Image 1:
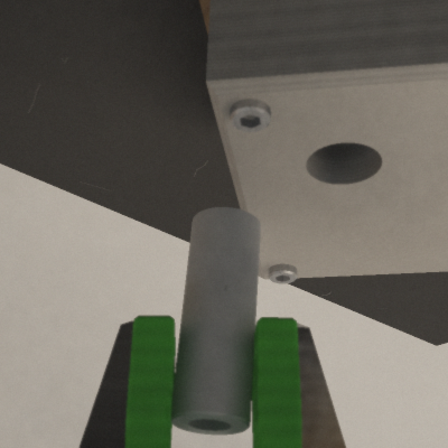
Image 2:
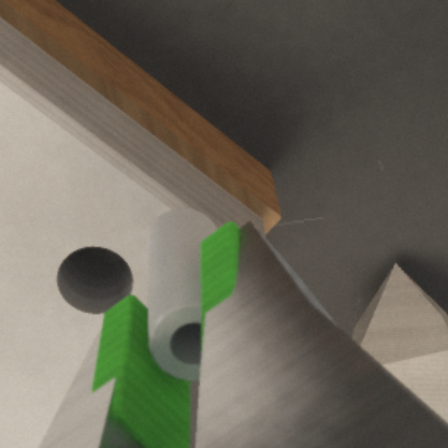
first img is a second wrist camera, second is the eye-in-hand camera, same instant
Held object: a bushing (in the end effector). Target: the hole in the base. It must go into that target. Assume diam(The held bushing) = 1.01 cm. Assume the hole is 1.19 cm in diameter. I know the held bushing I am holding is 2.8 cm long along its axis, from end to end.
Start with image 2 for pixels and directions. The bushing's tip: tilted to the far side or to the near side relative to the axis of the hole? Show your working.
If it were straight, the bushing would be seen about 25° from end-on
It's seen about 24° from end-on
Its rear end leans 25 - 24 = 1° to the near side, so its tip points to the far side
Final answer: Far side
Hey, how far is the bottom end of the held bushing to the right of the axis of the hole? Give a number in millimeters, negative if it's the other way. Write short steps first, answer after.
Tip at [182, 242], hole at [95, 280]
Gap along the axis ≈ 11.3 mm
Pushed straight in, it lands at [182, 209]
Its miss has a component of 81.2 px right
Scale that way ≈ 6.58 px/mm
Offset = 81.2 / 6.58 = 12.3 mm
Final answer: 12.3
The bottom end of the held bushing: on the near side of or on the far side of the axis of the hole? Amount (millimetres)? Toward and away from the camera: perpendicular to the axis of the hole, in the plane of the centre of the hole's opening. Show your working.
Image 2: tip at [182, 242], hole at [95, 280]
Image 1: tip at [226, 224], hole at [343, 164]
Let g be the gap along the axis, d the offset away from image 2's camera, and s the offset to the right in image 2
s ≈ 12.3 mm
In image 2 it looks -7.3 mm out along the axis: 0.47 g + 0.88 d - 0.08 s = -7.3
In image 1 it looks 7.6 mm out along the axis: 0.84 g - 0.29 d - 0.46 s = 7.6
Solving: g = 11.2 mm, d = -13.2 mm
Final answer: 13.2 mm to the near side
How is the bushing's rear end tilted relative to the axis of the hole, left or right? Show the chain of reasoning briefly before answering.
Tip at [182, 242]
20 mm back along its center line: [190, 308]
If it were straight, that would be at [183, 313]
The difference has a component of 5.8 px right
At about 8.28 px/mm, that's 5.8 / 8.28 = 0.7 mm
Its rear end leans asin(0.7 / 20) = 2° that way, so its tip points left
Final answer: Right
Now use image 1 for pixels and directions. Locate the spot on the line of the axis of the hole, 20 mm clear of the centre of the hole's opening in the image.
[353, 282]
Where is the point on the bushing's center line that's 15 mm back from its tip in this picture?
[218, 321]
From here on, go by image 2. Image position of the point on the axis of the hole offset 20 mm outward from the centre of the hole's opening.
[84, 348]
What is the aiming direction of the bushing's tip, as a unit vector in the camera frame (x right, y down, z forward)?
[-0.05, -0.46, 0.89]
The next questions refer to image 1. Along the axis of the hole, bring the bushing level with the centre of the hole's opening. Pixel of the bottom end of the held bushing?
[228, 160]
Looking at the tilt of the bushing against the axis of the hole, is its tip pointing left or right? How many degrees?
3° right
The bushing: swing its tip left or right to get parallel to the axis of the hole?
Left
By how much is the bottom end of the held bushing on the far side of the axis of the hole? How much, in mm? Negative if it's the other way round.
-1.8
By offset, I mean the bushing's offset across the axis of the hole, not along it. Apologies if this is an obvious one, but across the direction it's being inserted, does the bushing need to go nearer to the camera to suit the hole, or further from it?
further
